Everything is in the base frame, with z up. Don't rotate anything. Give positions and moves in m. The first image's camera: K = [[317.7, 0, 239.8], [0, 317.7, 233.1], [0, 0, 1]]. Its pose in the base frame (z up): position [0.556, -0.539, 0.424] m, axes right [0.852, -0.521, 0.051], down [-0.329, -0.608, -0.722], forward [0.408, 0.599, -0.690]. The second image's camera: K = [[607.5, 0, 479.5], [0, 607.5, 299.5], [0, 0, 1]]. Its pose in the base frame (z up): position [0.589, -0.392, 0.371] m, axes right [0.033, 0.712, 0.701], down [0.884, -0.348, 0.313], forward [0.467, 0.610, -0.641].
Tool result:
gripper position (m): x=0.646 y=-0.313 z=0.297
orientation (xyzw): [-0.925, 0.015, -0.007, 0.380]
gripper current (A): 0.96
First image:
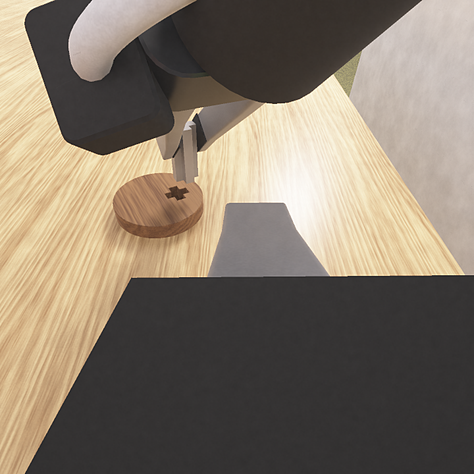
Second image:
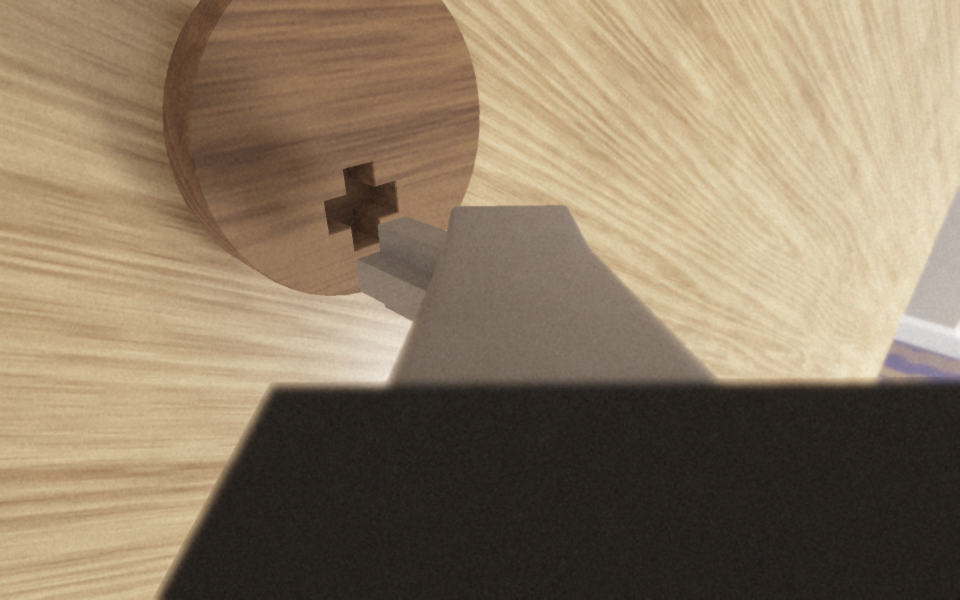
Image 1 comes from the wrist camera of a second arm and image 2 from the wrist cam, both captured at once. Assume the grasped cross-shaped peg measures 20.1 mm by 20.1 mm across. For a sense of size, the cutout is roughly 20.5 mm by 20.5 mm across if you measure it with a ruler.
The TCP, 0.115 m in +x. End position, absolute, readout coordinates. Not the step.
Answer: x=0.761 y=-0.313 z=0.297
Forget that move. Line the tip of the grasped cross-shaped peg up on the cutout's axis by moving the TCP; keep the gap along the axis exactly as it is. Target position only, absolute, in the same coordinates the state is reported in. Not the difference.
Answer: x=0.638 y=-0.308 z=0.297
